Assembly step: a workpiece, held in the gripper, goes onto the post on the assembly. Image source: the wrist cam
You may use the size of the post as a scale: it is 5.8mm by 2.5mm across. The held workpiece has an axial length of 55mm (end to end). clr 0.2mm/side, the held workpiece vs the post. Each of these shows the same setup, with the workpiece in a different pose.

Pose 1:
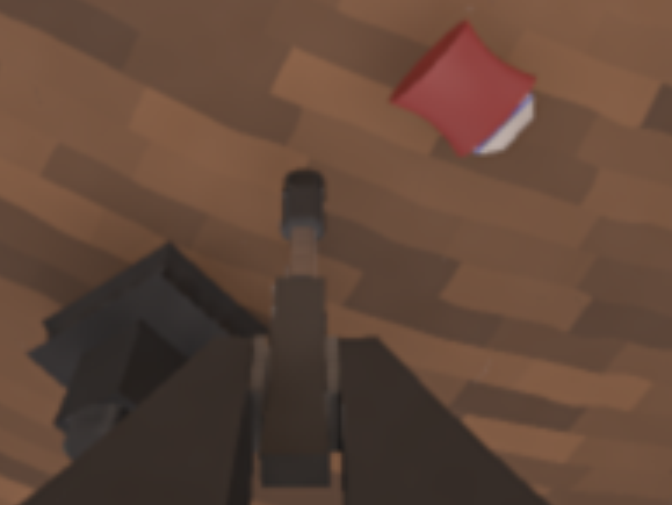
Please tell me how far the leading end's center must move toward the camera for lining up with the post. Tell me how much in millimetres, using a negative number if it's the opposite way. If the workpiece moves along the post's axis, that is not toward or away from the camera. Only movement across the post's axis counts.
0.0
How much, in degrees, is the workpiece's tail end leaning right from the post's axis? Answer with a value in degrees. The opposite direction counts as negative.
0
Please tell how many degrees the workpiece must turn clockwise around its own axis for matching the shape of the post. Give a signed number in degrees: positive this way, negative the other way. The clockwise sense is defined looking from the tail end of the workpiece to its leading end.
0
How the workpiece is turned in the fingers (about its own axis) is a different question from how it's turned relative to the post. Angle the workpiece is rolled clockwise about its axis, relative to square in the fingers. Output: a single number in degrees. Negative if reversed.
0
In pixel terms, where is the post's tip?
x=300, y=279
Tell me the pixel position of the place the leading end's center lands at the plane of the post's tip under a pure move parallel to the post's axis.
x=300, y=279
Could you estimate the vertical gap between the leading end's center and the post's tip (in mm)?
3.9 mm

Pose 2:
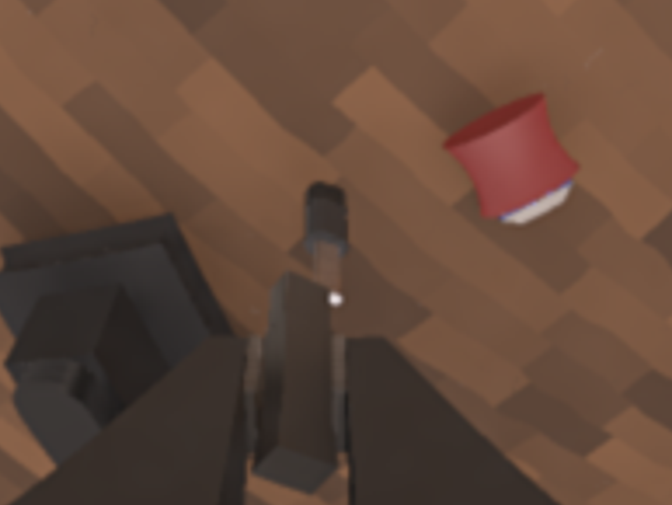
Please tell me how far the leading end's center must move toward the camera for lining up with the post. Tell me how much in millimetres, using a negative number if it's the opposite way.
-2.3
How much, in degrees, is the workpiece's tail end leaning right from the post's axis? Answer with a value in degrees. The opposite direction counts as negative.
0
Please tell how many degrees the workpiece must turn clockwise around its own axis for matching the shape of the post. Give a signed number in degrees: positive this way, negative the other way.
-10
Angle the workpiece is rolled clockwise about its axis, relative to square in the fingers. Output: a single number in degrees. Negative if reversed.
32
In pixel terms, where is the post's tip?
x=328, y=297
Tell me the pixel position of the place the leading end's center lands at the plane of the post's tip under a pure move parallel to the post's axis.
x=300, y=289
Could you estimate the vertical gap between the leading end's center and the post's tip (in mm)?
0.1 mm

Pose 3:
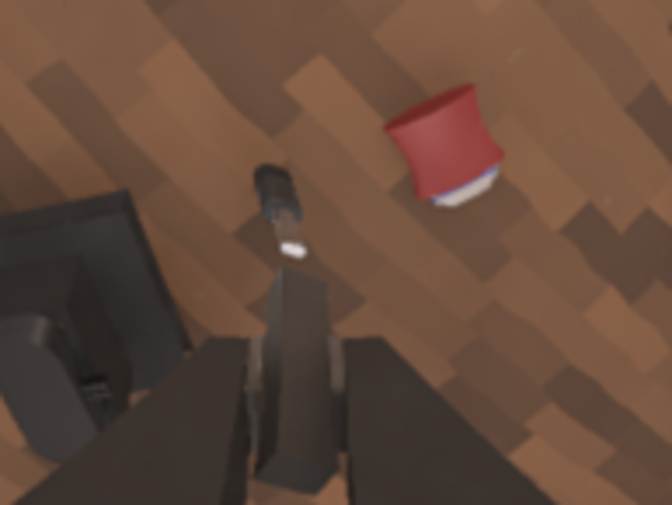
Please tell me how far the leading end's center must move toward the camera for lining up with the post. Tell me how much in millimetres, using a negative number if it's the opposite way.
0.7
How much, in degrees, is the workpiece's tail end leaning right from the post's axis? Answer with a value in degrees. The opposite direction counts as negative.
-10
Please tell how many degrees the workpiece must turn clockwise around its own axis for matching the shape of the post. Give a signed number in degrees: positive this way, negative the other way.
-2
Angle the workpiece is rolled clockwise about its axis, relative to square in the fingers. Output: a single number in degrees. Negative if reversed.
28
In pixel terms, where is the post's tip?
x=293, y=249
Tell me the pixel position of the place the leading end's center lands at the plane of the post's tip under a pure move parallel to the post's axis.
x=288, y=253
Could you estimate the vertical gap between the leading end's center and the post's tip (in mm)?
15.8 mm
